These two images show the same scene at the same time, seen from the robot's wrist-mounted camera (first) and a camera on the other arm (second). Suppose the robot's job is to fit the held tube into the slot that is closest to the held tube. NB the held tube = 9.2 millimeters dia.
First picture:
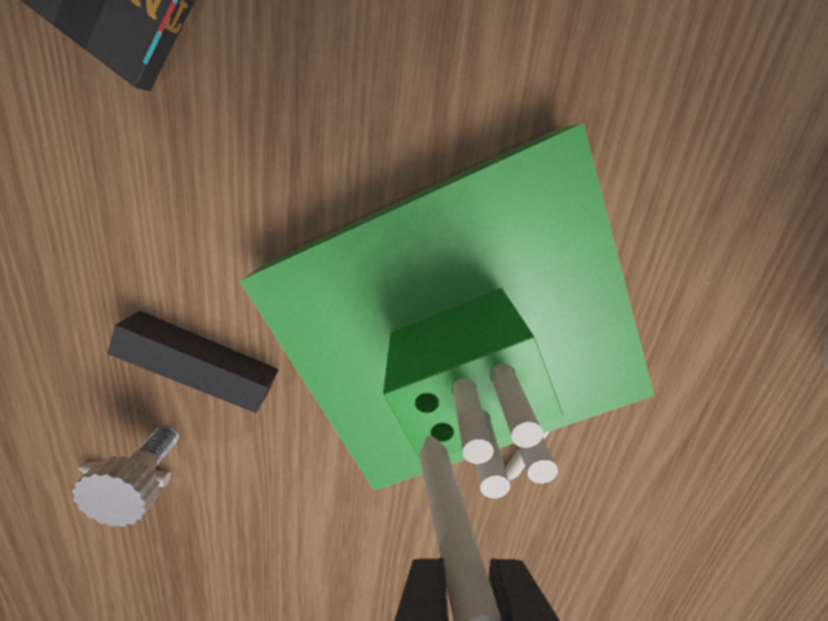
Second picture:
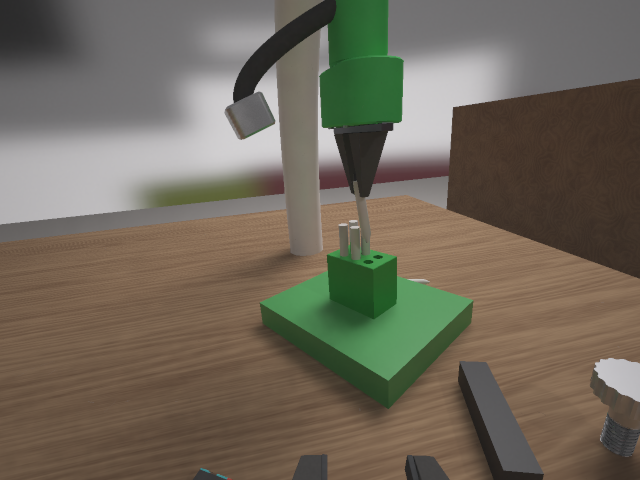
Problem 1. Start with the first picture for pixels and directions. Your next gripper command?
Tilt the held tube's back end 7° to the left and 4° away from the viewer, pivoting on its leading end. Then push it straight in.
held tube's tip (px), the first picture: x=429, y=438
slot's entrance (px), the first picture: x=426, y=402
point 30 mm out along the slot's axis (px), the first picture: x=430, y=461
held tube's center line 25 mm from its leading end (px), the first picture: x=444, y=495
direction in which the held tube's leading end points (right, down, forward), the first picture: [-0.12, -0.28, 0.95]
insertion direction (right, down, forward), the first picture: [0.01, -0.36, 0.93]
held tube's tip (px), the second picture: x=367, y=242
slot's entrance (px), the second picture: x=368, y=261
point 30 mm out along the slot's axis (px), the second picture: x=367, y=232
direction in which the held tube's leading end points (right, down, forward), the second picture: [0.19, 0.95, 0.23]
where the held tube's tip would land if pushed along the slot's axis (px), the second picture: x=368, y=261
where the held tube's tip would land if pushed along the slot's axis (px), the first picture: x=426, y=402
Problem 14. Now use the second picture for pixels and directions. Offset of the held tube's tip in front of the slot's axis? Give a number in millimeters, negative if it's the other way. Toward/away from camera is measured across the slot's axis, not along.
0
